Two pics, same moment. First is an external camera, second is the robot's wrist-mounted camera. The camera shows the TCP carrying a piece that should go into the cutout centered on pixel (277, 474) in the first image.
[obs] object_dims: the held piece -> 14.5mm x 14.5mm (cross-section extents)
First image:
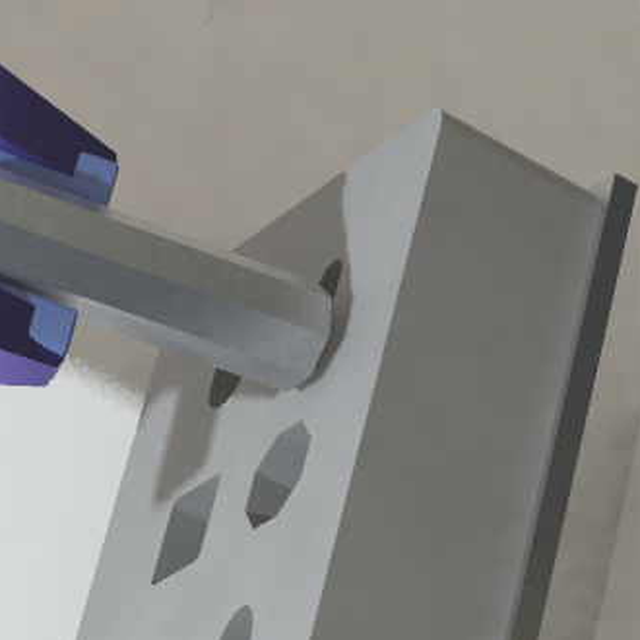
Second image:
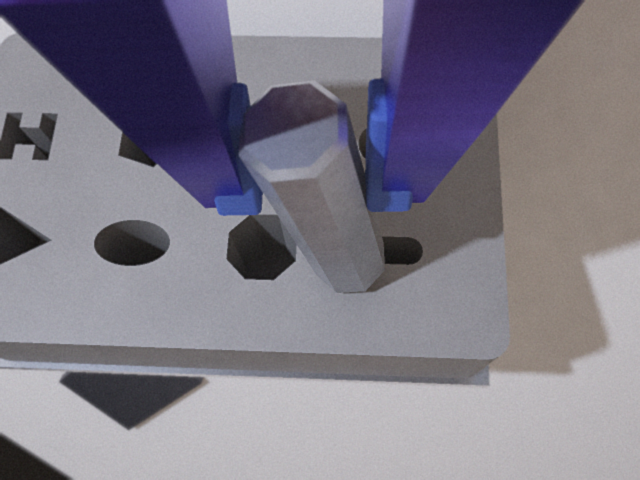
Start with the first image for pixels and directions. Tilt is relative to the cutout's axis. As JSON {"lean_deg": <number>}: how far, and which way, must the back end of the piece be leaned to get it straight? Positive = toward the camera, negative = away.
{"lean_deg": -5}
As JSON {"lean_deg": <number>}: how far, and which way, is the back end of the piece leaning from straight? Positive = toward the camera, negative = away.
{"lean_deg": 5}
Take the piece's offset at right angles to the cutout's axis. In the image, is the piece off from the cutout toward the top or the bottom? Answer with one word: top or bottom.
top
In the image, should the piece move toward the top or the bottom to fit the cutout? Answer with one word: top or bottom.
bottom
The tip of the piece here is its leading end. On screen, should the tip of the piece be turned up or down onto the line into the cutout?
down
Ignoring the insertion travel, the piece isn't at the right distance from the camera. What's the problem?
It's too far from the camera.
